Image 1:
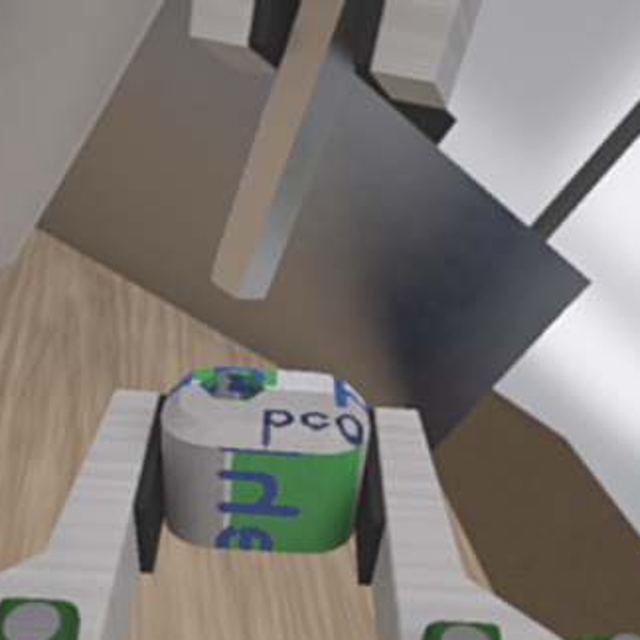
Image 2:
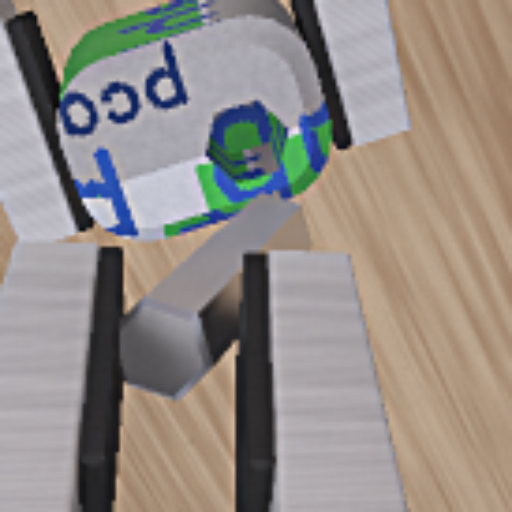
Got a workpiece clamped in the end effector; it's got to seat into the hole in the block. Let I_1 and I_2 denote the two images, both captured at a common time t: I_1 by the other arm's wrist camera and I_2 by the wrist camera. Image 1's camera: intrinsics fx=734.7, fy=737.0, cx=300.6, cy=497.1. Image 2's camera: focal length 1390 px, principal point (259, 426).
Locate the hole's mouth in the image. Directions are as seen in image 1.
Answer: (232, 386)
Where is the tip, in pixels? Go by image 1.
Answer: (238, 283)
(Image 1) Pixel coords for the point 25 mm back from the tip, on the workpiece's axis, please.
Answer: (321, 53)
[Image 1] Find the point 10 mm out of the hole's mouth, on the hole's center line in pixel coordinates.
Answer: (235, 303)
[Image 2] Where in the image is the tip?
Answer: (273, 232)
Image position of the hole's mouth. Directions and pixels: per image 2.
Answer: (247, 142)
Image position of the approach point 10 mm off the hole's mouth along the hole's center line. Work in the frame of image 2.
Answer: (256, 178)
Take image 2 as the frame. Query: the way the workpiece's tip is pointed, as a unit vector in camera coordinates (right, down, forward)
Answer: [0.24, -0.37, 0.90]
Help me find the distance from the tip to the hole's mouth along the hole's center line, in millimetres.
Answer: 10 mm
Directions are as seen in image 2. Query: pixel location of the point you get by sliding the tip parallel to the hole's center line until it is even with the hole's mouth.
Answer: (262, 191)
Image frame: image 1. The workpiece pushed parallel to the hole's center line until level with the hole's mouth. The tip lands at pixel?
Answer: (235, 368)
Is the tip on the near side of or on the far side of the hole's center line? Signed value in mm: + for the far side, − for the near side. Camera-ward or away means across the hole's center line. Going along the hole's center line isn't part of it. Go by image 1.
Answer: 5
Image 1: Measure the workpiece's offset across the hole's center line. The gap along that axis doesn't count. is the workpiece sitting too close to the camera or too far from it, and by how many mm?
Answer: too far from the camera, 5 mm
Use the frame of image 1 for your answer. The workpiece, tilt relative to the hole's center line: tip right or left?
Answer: Left
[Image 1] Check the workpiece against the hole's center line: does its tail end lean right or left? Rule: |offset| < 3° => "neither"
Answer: Right
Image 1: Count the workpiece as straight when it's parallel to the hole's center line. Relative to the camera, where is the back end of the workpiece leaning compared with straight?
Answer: Toward the camera
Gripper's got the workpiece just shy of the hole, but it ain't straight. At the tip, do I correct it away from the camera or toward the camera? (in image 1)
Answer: Toward
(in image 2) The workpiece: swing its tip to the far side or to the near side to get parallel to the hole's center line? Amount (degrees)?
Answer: Near side, 11°
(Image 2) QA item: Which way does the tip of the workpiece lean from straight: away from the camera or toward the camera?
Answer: The tip leans 11° away from the camera.
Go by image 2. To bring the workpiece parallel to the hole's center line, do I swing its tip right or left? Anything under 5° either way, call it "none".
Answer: Left
